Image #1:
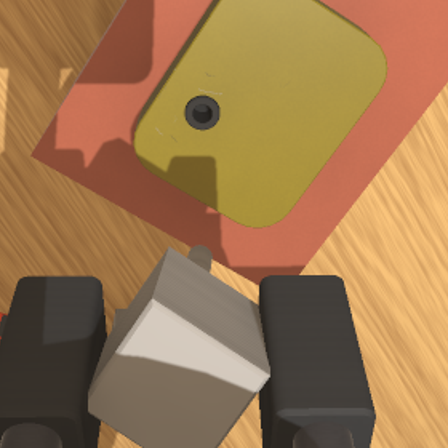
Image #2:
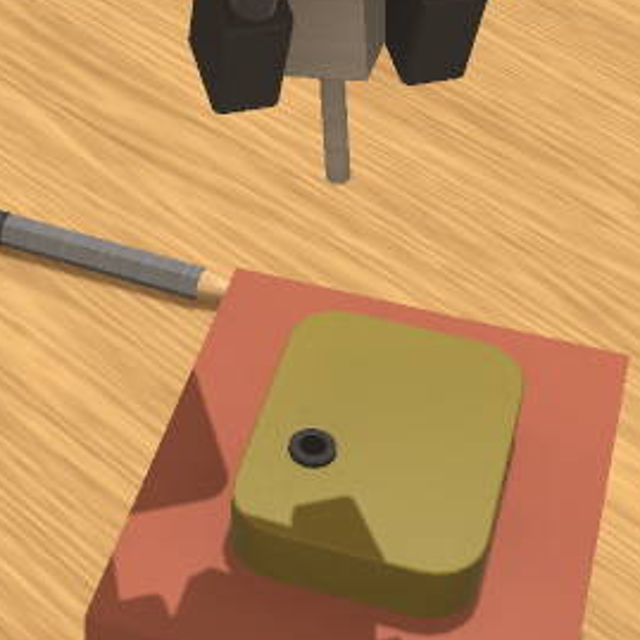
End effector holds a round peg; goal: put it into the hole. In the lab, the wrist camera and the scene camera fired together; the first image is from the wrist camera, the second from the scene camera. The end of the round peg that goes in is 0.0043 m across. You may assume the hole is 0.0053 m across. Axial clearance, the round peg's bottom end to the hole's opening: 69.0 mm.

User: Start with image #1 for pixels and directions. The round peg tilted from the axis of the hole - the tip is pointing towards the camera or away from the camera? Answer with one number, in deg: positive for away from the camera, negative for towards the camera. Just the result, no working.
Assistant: 9

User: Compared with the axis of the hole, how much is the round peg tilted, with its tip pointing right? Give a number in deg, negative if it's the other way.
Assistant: 5

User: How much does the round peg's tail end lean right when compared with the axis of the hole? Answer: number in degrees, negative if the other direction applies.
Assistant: -5

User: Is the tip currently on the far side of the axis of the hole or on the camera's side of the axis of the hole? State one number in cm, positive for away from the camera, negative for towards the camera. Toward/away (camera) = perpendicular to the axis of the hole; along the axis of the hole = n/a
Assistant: 0.15

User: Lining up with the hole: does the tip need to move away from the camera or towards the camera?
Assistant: Towards
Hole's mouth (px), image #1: (202, 114)
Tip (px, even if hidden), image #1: (200, 255)
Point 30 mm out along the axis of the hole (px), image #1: (203, 158)
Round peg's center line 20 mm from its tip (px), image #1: (189, 309)
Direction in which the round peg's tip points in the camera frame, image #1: [0.07, -0.12, 0.99]
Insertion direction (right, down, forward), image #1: [-0.01, -0.27, 0.96]
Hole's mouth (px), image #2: (313, 444)
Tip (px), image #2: (338, 179)
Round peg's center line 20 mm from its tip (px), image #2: (332, 78)
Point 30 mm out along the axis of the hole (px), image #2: (323, 335)
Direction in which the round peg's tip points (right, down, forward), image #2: [0.11, 0.84, 0.53]
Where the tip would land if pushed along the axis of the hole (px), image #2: (311, 451)
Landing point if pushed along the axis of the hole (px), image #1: (199, 119)

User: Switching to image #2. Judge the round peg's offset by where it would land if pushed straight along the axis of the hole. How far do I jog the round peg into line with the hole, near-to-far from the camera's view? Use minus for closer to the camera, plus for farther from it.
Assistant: +1.7 mm

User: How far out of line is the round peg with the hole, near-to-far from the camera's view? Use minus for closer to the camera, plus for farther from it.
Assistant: -1.7 mm
